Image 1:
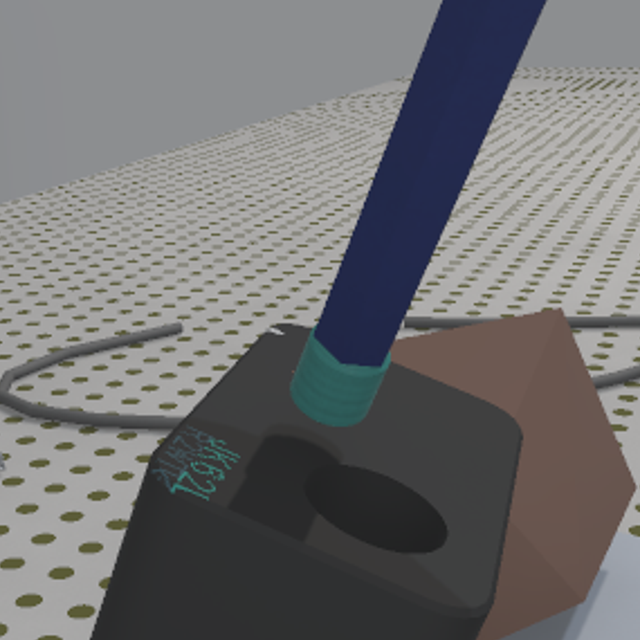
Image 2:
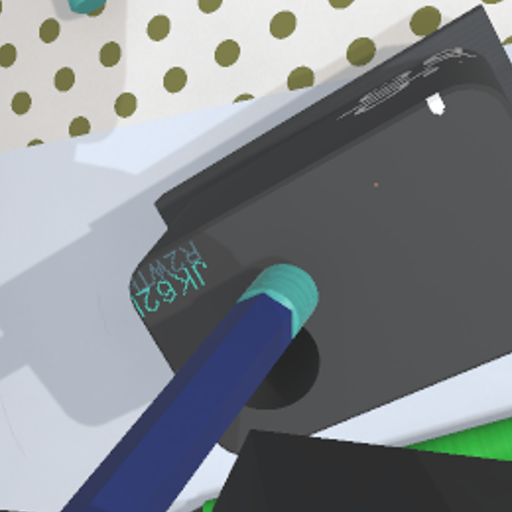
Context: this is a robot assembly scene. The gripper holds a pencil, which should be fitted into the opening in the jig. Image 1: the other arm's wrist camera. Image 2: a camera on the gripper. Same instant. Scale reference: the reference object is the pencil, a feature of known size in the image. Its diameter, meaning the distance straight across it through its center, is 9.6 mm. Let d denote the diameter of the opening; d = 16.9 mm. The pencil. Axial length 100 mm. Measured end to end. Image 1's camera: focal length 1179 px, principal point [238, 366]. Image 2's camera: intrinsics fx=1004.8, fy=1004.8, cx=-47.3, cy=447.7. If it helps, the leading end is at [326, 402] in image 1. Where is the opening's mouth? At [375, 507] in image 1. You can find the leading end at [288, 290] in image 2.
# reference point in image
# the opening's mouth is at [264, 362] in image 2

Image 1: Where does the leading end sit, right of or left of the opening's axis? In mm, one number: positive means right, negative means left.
-9.5
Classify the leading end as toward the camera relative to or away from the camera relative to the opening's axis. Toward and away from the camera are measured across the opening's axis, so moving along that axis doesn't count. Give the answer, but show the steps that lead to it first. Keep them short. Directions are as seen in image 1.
Image 1: leading end at [326, 402], opening at [375, 507]
Image 2: leading end at [288, 290], opening at [264, 362]
Let g be the gap along the axis, d the offset away from image 1's camera, and s the offset to the right in image 1
s ≈ -9.5 mm
In image 1 it looks 8.9 mm out along the axis: 0.89 g + 0.45 d + 0.02 s = 8.9
In image 2 it looks -11.2 mm out along the axis: 0.37 g - 0.69 d + 0.62 s = -11.2
Solving: g = 5.0 mm, d = 10.4 mm
So: Away
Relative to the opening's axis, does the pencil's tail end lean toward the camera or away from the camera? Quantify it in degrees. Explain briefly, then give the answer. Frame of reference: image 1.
If it were straight, the pencil would be seen about 67° from end-on
It's seen about 49° from end-on
Its tail end leans 67 - 49 = 18° toward the camera, so its leading end points away from the camera
So: 18° toward
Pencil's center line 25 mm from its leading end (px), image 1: [397, 234]
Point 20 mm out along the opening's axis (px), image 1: [443, 348]
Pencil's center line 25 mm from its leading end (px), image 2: [222, 374]
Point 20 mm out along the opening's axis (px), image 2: [246, 411]
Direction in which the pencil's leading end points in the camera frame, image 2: [0.56, -0.55, 0.62]
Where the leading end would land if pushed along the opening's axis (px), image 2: [291, 280]
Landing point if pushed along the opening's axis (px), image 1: [313, 438]
